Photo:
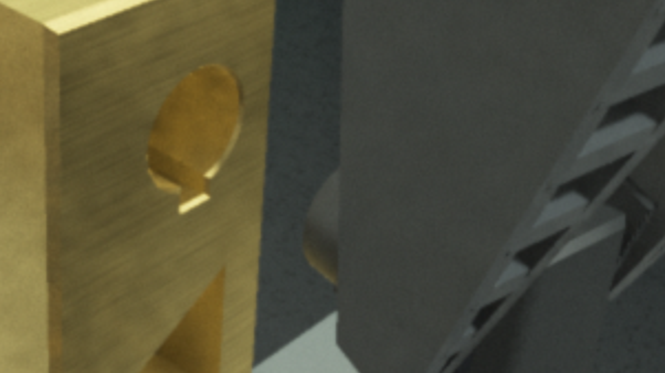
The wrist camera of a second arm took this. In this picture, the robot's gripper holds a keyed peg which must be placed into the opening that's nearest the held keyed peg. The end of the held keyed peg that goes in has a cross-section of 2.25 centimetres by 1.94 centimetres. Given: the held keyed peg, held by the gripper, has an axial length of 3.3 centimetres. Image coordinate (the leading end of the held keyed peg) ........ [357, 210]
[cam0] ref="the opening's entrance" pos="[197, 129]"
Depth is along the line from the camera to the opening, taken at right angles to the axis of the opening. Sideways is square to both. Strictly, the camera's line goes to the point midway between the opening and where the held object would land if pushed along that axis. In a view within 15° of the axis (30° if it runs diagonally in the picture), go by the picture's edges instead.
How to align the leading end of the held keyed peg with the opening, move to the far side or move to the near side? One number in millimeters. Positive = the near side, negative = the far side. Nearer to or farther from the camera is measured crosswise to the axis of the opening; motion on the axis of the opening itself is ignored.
0.0

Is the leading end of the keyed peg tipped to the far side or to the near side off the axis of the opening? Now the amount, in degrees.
far side, 7 degrees

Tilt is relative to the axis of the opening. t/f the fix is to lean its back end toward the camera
false

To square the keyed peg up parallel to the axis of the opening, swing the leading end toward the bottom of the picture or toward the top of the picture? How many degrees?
down, 8 degrees

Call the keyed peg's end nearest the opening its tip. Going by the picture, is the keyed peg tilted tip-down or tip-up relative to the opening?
tip-up
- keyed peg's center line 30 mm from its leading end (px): [520, 332]
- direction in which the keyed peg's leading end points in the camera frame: [-0.63, -0.39, 0.67]
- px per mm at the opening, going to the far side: 4.0
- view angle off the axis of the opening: 54 degrees
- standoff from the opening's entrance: 30.5 mm
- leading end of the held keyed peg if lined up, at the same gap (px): [357, 210]
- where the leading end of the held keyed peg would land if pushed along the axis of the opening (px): [197, 128]
